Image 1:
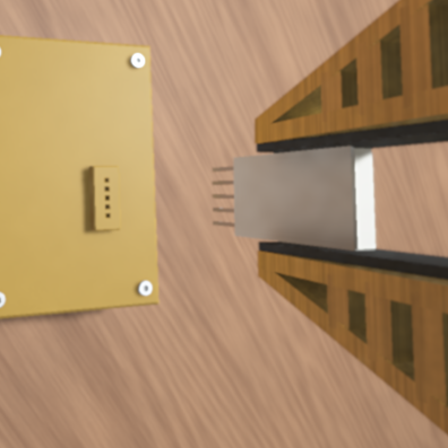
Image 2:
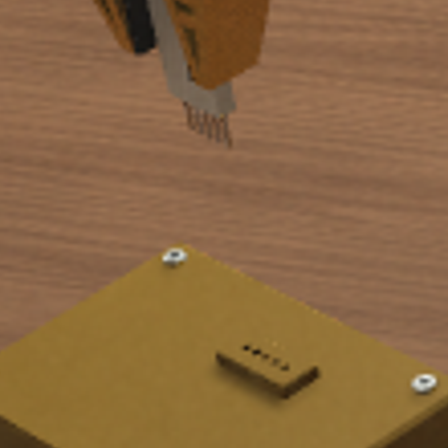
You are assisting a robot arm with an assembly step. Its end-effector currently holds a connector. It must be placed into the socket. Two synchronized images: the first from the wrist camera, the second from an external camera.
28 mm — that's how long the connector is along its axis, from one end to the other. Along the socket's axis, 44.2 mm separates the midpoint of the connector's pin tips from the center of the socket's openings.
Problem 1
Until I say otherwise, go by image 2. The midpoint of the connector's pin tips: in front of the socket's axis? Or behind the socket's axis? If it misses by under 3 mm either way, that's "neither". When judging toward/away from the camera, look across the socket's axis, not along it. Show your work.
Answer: Image 2: leading end at (211, 138), socket at (265, 357)
Image 1: leading end at (214, 196), socket at (107, 197)
Let g be the gap along the axis, d the offset away from image 2's camera, and s the offset to the right in image 2
s ≈ -0.8 mm
In image 2 it looks 37.0 mm out along the axis: 0.83 g + 0.56 d = 37.0
In image 1 it looks -0.9 mm across the axis (down is positive): -0.86 d + 0.51 s = -0.9
Solving: g = 44.2 mm, d = 0.6 mm
Answer: neither
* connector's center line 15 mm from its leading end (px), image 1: (279, 197)
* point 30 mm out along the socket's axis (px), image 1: (171, 199)
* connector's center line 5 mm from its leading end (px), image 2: (205, 112)
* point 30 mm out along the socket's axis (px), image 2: (232, 211)
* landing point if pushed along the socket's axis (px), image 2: (260, 356)
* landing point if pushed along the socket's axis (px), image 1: (105, 194)
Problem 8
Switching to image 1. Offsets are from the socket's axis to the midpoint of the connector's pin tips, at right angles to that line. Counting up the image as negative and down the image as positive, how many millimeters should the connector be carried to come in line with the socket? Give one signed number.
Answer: +0.9 mm
